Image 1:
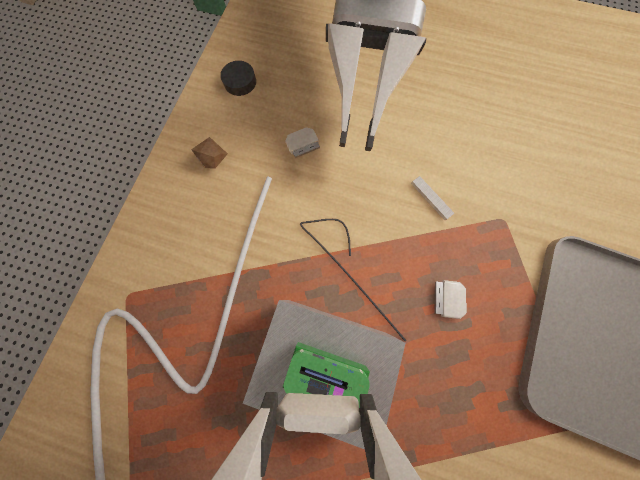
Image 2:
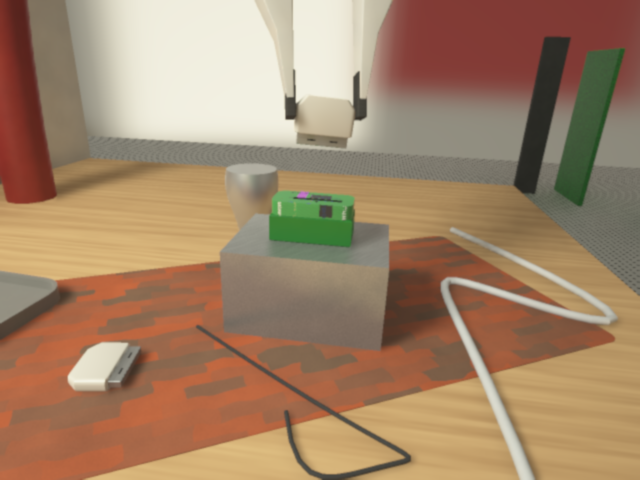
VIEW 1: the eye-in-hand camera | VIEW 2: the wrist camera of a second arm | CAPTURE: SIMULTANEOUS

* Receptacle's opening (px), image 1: [323, 377]
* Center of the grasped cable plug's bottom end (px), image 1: [322, 398]
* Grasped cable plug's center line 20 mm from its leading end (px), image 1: [318, 414]
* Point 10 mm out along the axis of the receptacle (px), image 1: [323, 382]
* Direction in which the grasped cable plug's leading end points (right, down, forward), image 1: [0.09, 0.26, 0.96]
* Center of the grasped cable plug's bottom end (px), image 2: [321, 145]
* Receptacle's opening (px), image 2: [317, 199]
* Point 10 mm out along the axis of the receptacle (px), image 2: [318, 185]
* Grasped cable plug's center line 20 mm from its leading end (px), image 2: [325, 114]
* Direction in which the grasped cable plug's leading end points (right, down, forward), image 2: [-0.12, 0.92, 0.38]
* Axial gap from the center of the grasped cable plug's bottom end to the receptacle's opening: 36 mm
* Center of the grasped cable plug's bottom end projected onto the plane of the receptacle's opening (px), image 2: [319, 199]
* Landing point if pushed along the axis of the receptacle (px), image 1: [322, 378]
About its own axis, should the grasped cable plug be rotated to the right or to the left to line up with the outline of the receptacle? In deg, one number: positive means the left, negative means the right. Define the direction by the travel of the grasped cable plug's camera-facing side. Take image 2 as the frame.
17
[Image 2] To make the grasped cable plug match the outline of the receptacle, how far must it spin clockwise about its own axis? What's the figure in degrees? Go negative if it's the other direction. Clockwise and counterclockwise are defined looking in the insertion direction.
17
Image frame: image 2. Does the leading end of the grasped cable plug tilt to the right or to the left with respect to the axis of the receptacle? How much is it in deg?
5° left
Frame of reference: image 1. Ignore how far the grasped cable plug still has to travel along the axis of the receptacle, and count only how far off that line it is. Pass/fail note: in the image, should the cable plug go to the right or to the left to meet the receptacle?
To the right
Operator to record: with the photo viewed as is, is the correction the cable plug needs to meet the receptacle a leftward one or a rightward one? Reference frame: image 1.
Rightward
